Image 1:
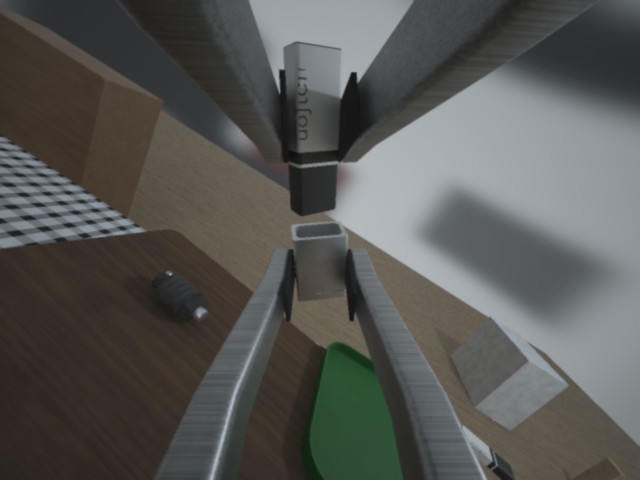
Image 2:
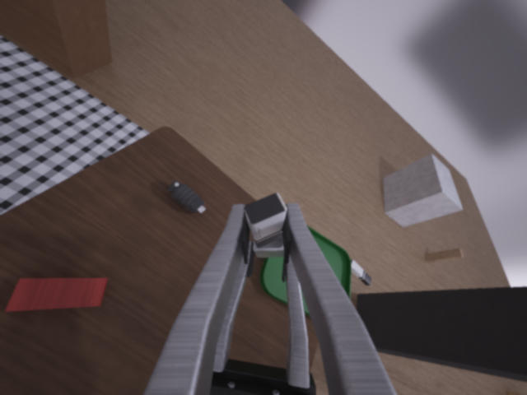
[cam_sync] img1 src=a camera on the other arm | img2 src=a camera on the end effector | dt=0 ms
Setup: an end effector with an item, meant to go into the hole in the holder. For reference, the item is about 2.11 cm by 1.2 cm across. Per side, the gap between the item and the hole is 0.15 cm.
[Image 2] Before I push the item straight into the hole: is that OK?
No. Swing the item's rear end 2.1 deg left, pivoting on its leading end. Roll it 23.2 deg clockwise, as seen from its rear end. Shift the item 2 mm right. Then push it straight in.
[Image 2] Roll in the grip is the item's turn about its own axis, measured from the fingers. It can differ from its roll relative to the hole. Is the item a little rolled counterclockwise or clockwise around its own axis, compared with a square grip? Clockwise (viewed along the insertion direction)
Counterclockwise
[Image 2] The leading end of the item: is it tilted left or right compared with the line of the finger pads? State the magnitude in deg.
0.0 deg
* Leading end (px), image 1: [313, 209]
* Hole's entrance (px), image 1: [318, 230]
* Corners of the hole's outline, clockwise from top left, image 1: [295, 226], [337, 222], [343, 234], [296, 238]
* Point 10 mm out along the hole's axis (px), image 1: [317, 212]
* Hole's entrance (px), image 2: [269, 239]
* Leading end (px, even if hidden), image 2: [266, 237]
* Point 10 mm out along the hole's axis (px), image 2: [268, 236]
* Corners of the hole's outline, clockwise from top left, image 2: [255, 231], [282, 230], [283, 247], [255, 248]
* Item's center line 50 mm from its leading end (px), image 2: [265, 216]
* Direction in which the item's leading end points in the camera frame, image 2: [0.02, 0.42, 0.91]
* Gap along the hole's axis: 12 mm
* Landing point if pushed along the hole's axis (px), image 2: [266, 240]
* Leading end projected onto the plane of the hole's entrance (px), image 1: [314, 231]
